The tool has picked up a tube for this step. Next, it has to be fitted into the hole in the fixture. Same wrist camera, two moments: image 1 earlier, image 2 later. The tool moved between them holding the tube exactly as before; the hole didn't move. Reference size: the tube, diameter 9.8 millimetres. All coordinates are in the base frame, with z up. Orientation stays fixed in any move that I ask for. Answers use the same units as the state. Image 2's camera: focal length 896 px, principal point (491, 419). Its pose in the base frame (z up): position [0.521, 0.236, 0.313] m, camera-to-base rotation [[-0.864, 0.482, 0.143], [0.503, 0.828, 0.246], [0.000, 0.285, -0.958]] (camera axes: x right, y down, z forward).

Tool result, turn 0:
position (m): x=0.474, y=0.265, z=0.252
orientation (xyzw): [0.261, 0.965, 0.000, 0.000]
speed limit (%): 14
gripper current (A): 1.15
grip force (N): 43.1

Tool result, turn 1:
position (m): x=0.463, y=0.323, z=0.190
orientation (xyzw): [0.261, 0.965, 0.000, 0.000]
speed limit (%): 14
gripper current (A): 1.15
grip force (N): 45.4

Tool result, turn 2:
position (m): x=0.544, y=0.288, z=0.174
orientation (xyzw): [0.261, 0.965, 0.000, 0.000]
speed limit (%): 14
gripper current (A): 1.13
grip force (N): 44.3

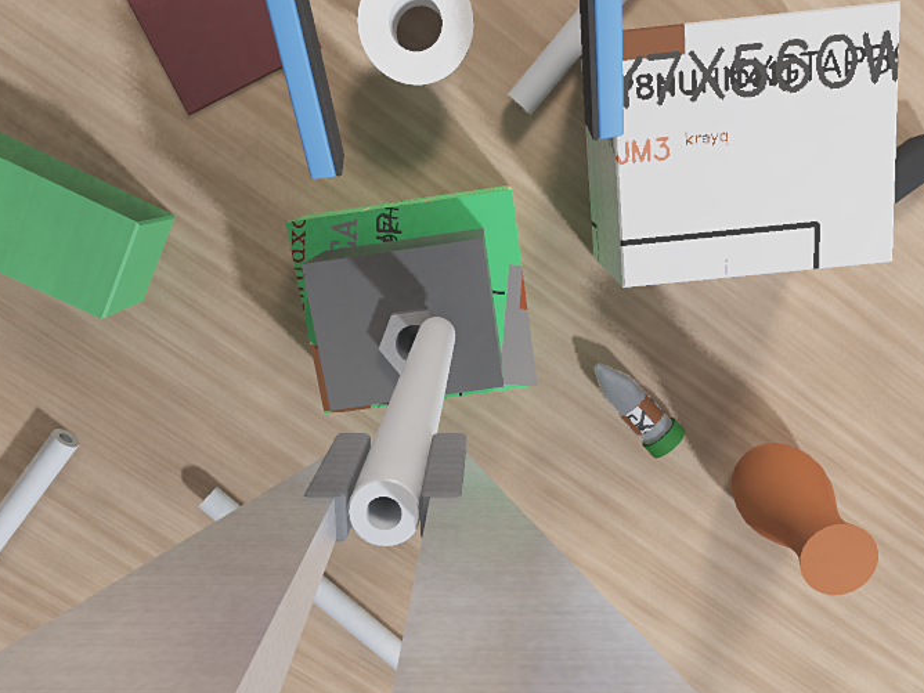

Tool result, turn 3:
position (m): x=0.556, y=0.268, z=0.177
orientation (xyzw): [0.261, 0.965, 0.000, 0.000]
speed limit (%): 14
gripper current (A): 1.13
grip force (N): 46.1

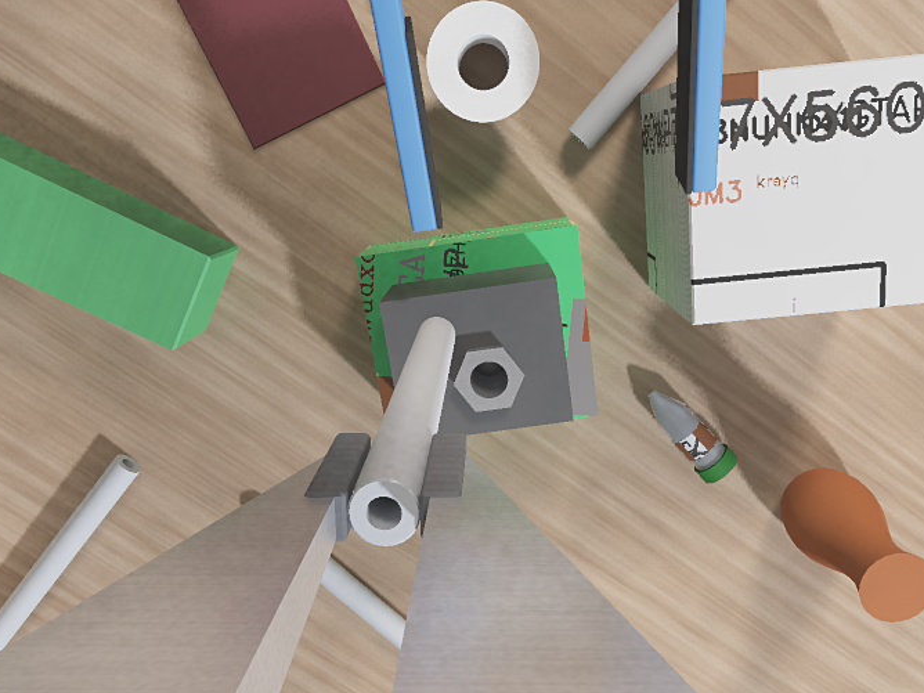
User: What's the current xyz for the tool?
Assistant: x=0.556, y=0.268, z=0.177

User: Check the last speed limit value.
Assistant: 14%

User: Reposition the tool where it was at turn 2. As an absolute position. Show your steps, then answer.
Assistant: Now at x=0.556, y=0.268, z=0.177
Move by x=-0.012, y=0.020, z=-0.003
x: 0.556 - 0.012 = 0.544
y: 0.268 + 0.020 = 0.288
z: 0.177 - 0.003 = 0.174
Answer: x=0.544, y=0.288, z=0.174
